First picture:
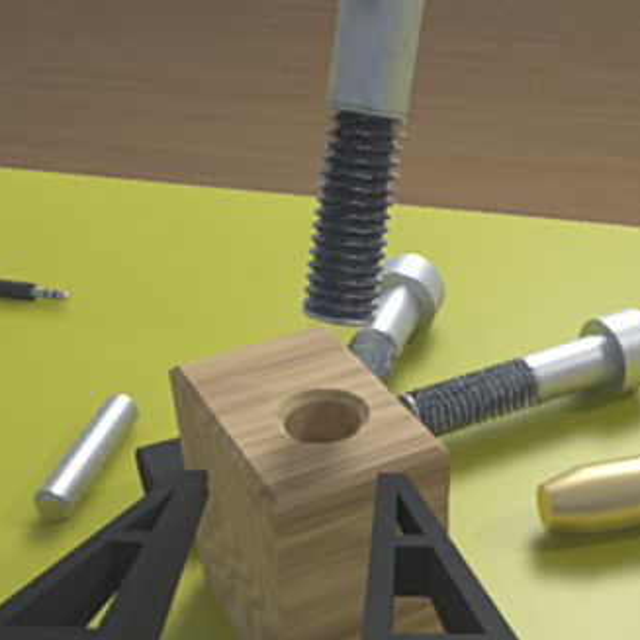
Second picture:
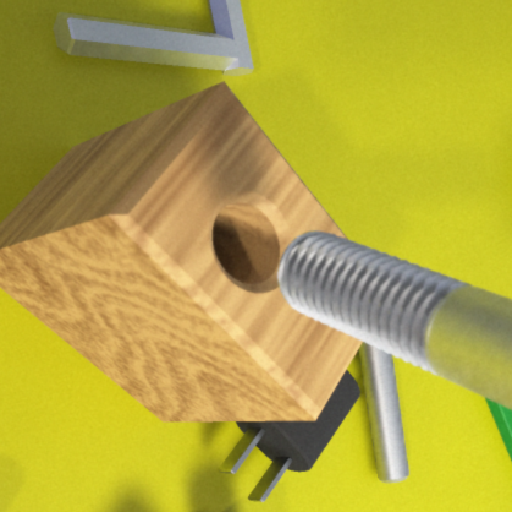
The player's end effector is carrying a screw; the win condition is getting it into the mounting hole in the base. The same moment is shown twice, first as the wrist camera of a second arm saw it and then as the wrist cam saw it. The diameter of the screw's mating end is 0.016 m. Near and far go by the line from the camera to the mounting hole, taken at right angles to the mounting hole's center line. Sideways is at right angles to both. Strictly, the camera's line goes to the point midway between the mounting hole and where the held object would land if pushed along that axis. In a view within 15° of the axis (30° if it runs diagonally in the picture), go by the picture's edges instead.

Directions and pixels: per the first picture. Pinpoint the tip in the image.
(338, 318)
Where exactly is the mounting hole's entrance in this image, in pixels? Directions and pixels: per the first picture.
(321, 415)
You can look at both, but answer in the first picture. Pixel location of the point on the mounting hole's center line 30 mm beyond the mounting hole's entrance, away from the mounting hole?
(313, 286)
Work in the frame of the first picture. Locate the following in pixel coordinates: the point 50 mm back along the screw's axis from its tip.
(373, 56)
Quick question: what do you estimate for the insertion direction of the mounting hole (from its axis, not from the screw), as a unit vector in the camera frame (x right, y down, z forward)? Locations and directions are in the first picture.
[0.01, 0.76, 0.65]
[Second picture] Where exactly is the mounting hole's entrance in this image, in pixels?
(253, 242)
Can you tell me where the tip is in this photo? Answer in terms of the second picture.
(311, 271)
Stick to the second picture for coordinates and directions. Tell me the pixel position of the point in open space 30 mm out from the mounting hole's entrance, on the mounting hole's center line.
(354, 219)
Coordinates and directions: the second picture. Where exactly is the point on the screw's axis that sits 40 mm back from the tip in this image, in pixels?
(458, 332)
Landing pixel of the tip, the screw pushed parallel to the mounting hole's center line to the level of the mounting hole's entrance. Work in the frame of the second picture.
(250, 282)
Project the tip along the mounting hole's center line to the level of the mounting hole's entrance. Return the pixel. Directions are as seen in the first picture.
(342, 396)
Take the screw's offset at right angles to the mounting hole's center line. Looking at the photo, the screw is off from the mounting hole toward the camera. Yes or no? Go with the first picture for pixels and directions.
No
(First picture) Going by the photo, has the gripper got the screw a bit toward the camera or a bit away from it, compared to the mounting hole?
A bit away from the camera, 7 mm.
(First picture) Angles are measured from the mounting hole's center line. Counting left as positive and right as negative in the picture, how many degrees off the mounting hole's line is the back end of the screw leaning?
-11°
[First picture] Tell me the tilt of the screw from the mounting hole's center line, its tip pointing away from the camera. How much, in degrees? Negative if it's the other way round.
-18
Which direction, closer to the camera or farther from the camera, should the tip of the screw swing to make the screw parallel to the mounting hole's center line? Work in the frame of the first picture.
Farther
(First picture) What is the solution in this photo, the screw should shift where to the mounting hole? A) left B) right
A
